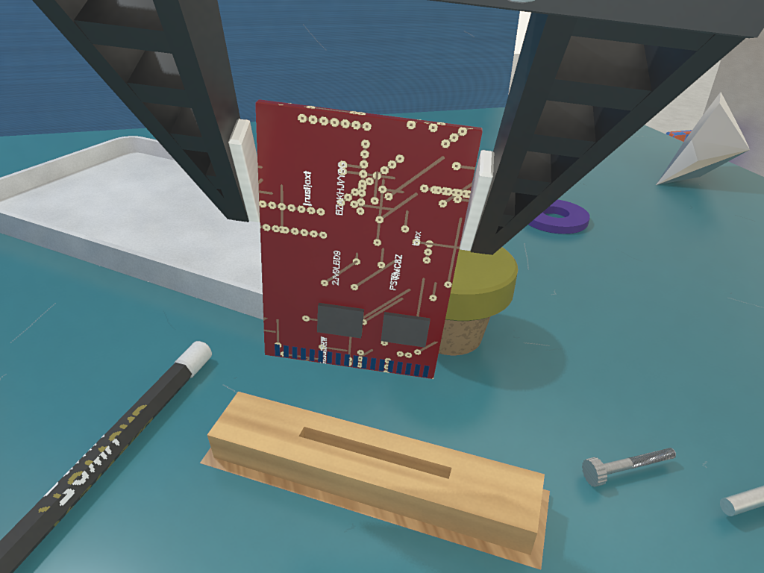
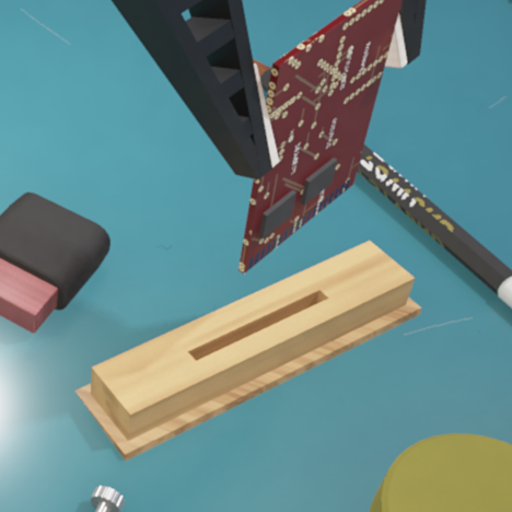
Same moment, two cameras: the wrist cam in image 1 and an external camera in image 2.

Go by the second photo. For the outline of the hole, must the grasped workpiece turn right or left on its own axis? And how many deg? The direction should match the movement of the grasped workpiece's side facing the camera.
Left, 12°
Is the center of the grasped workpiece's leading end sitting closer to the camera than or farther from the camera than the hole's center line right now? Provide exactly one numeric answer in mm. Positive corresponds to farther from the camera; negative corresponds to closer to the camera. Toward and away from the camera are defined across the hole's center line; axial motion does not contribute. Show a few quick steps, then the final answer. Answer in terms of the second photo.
The second photo: leading end at (297, 226), hole at (259, 324)
The first photo: leading end at (349, 365), hole at (373, 451)
Let g be the gap along the axis, d the offset away from the second photo's camera, and s the offset to the right in the second photo
s ≈ 3.7 mm
In the second photo it looks 23.4 mm out along the axis: 0.69 g + 0.72 d - 0.01 s = 23.4
In the first photo it looks -5.1 mm across the axis (right is positive): -0.93 d - 0.37 s = -5.1
Solving: g = 29.8 mm, d = 4.0 mm
Answer: 4.0
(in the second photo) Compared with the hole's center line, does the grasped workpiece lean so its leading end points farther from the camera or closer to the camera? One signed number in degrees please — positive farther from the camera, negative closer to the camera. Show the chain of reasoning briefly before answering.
If it were straight, the grasped workpiece would be seen about 49° from end-on
It's seen about 43° from end-on
Its tail end leans 49 - 43 = 6° closer to the camera, so its leading end points farther from the camera
Answer: 6
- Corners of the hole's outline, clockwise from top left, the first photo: (304, 426), (451, 467), (448, 479), (298, 436)
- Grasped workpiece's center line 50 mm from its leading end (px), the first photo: (365, 159)
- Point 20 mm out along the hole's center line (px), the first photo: (372, 399)
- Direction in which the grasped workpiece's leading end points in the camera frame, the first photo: [-0.09, 0.82, 0.57]
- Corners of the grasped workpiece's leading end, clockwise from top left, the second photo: (238, 270), (347, 181), (353, 185), (244, 274)
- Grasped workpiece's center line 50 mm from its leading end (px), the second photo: (336, 51)
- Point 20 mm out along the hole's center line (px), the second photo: (271, 265)
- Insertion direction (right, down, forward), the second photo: [0.03, 0.73, 0.68]
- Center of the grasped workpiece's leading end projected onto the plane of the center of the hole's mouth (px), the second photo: (277, 316)
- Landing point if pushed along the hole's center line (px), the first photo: (353, 445)
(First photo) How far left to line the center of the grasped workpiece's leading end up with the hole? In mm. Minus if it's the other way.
-5.1
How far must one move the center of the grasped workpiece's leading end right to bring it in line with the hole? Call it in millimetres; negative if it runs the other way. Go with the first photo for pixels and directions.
5.1
